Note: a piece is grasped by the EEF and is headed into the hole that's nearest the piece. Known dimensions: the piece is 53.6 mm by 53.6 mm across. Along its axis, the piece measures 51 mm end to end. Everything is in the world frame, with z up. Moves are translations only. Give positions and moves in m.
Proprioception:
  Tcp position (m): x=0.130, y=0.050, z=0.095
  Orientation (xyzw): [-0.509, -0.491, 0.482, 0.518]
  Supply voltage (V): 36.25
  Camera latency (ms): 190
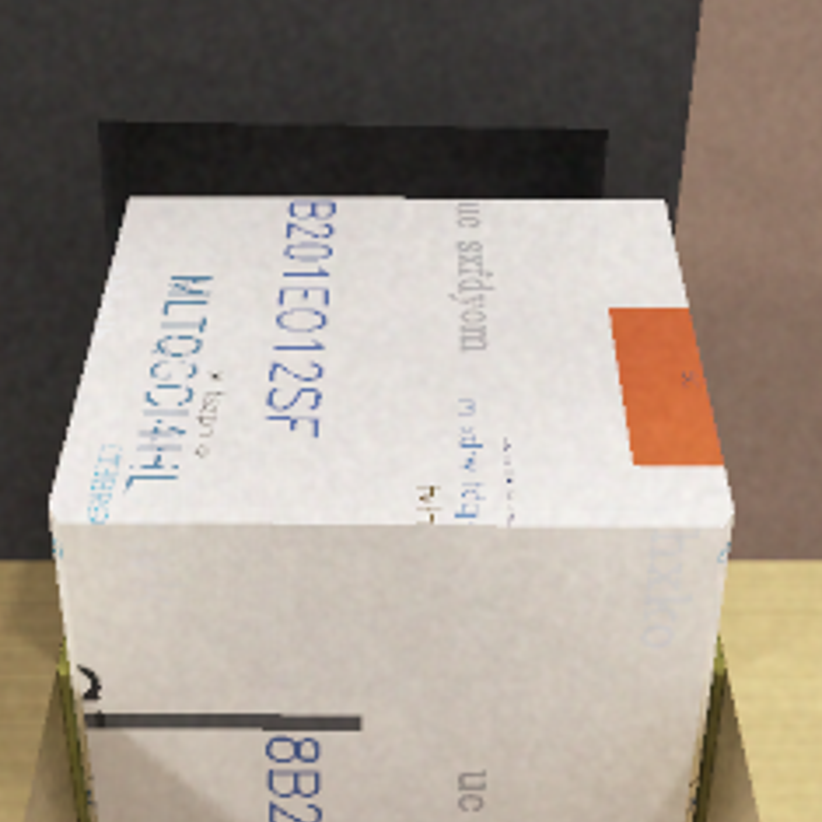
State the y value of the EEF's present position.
0.050
